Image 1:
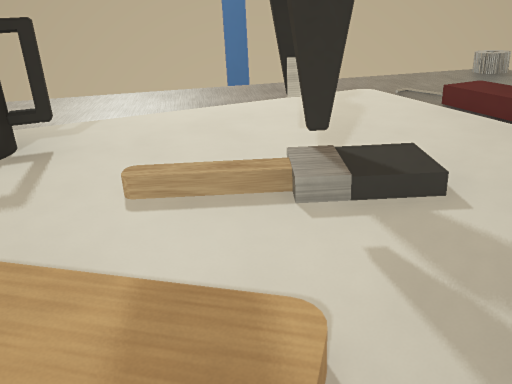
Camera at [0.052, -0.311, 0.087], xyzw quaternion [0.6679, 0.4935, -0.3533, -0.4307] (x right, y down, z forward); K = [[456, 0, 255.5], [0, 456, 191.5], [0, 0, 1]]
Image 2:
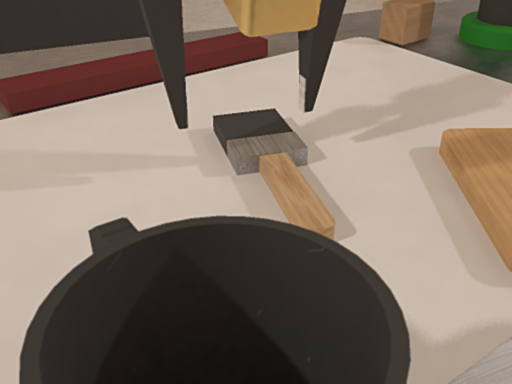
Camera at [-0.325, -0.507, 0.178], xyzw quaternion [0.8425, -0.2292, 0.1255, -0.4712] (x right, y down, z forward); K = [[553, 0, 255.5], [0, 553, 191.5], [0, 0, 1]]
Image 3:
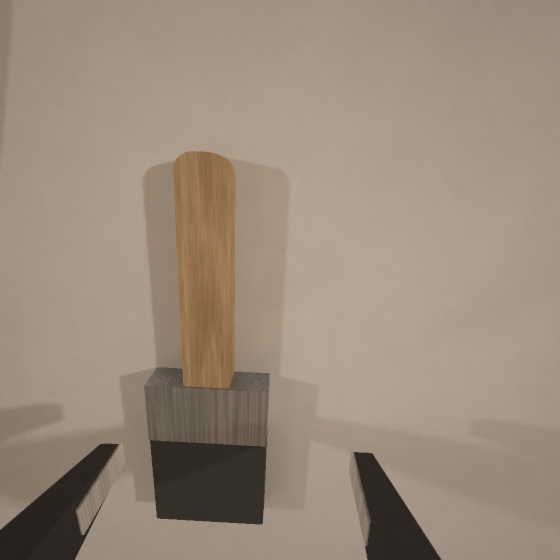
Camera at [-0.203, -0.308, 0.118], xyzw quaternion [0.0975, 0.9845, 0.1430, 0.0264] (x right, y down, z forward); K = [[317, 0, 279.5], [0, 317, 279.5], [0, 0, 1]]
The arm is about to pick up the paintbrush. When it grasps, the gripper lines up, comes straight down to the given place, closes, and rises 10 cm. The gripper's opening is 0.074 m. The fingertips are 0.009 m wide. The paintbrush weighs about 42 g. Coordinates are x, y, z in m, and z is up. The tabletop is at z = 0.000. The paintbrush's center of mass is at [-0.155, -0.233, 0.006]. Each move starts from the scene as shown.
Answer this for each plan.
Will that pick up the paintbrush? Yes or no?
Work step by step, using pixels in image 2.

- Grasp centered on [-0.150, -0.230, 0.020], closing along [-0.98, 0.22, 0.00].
Open fingertips: [218, 142] and [325, 127]
Their height above the table: 0.020 m
Way in: clear.
Between the pads: nothing. They close 0.007 m short of it.
Answer: No

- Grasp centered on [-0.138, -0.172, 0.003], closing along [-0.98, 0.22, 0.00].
Open fingertips: [198, 129] and [292, 116]
Their height above the table: 0.003 m
Way in: clear.
The fingers overlap it by 0.009 m from their tips.
Width at the pads: 0.048 m
Once gripped, the pads press on it head-on.
Weight: about 42 g
Center of mass: [269, 157], 0.063 m horizontally from the middle of where it's gripped
The pads can hold that.
Answer: Yes

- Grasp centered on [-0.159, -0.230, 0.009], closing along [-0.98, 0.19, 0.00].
Open fingertips: [208, 162] and [313, 144]
Their height above the table: 0.009 m
Way in: clear.
The fingers overlap it by 0.004 m from their tips.
Width at the pads: 0.048 m
Once gripped, the pads press on it head-on.
Weight: about 42 g
Center of mass: [269, 157], 0.002 m horizontally from the middle of where it's gripped
The pads can hold that.
Answer: Yes

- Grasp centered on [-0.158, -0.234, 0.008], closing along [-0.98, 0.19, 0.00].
Open fingertips: [213, 166] and [319, 148]
Their height above the table: 0.008 m
Way in: clear.
The fingers overlap it by 0.005 m from their tips.
Width at the pads: 0.048 m
Once gripped, the pads press on it head-on.
Weight: about 42 g
Center of mass: [269, 157], 0.003 m horizontally from the middle of where it's gripped
The pads can hold that.
Answer: Yes

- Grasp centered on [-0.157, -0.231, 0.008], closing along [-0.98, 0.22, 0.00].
Open fingertips: [212, 162] and [318, 145]
Their height above the table: 0.008 m
Way in: clear.
The fingers overlap it by 0.005 m from their tips.
Width at the pads: 0.047 m
Once gripped, the pads press on it head-on.
Weight: about 42 g
Center of mass: [269, 157], 0.001 m horizontally from the middle of where it's gripped
The pads can hold that.
Answer: Yes

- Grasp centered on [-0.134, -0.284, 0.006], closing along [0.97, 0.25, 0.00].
Open fingertips: [303, 207] and [378, 162]
Their height above the table: 0.006 m
Way in: a finger hits the paintbrush at [297, 195].
Answer: No

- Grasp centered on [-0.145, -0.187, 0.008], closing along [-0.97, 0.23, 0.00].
Open fingertips: [199, 133] and [297, 120]
Their height above the table: 0.008 m
Way in: clear.
The fingers overlap it by 0.004 m from their tips.
Width at the pads: 0.047 m
Once gripped, the pads press on it head-on.
Weight: about 42 g
Center of mass: [269, 157], 0.047 m horizontally from the middle of where it's gripped
The pads can hold that.
Answer: Yes

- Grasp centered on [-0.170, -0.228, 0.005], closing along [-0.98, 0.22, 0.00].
Open fingertips: [191, 168] and [299, 152]
Their height above the table: 0.005 m
Way in: a finger hits the paintbrush at [297, 139].
Answer: No
